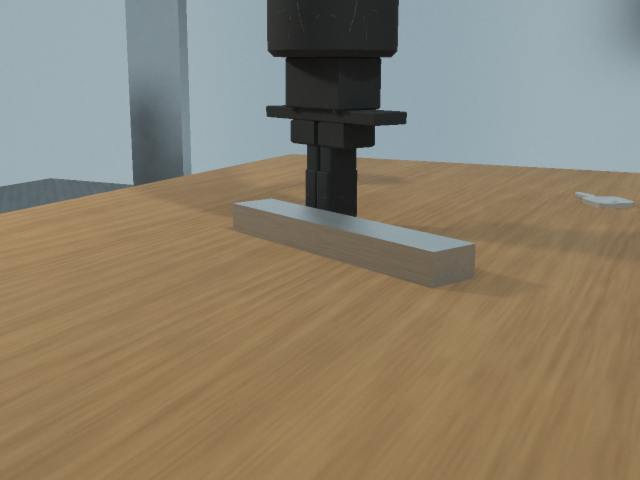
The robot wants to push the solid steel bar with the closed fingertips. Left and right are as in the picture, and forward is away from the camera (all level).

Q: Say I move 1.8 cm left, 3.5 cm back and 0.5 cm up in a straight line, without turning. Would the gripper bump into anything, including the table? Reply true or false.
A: true
